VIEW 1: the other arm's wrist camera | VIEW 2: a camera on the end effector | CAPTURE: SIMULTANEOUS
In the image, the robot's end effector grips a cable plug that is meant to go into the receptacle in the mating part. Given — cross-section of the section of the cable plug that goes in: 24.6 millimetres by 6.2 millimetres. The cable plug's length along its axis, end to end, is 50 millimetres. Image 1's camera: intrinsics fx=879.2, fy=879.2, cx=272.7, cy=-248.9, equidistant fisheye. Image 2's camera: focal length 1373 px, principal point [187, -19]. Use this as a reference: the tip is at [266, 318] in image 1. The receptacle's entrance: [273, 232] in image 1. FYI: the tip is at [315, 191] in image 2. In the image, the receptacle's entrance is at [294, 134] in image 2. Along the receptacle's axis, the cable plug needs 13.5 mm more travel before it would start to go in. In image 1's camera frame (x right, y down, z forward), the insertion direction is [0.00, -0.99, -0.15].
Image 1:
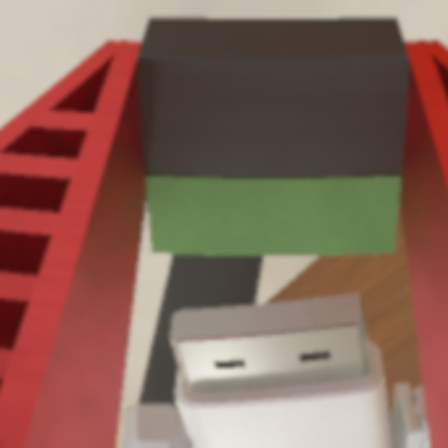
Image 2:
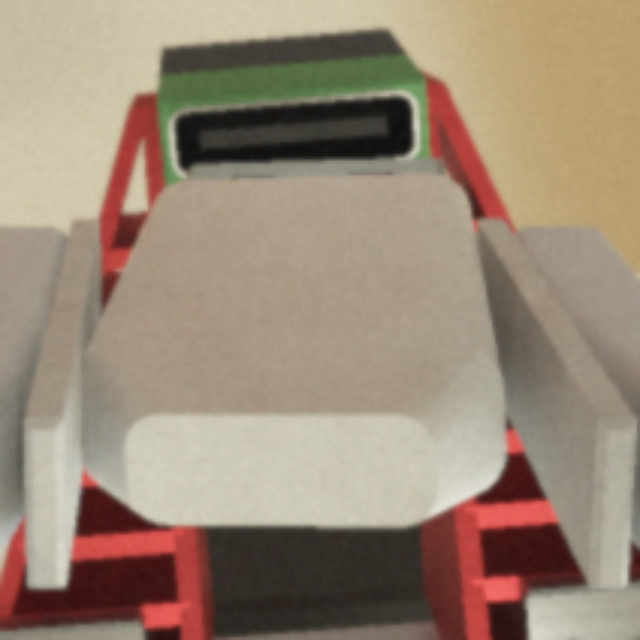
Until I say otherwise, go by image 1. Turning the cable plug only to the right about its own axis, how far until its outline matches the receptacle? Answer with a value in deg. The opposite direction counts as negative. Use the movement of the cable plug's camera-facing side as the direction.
-1
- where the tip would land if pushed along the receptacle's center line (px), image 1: [265, 242]
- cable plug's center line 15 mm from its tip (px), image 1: [281, 390]
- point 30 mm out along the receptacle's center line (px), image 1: [273, 386]
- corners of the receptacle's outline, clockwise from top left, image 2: [172, 113], [412, 93], [415, 155], [178, 175]
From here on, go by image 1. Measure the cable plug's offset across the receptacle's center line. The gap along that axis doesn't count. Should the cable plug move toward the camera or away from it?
away
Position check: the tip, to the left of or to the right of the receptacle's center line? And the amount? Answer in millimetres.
1 mm left
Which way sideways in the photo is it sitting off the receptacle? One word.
left
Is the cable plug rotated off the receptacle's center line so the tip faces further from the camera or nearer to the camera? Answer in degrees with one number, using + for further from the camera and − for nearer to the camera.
1
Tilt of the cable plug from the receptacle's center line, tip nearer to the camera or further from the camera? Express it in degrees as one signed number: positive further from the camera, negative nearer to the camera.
1
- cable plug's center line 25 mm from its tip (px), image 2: [301, 299]
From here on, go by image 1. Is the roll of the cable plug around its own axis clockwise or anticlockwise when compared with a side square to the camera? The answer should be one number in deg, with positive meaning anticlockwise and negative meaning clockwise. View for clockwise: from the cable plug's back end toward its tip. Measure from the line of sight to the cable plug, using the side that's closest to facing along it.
7
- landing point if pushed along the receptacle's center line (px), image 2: [304, 151]
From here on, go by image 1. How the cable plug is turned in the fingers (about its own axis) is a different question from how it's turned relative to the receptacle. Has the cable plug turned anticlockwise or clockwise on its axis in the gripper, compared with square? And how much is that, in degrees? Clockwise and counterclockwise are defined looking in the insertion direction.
4° anticlockwise
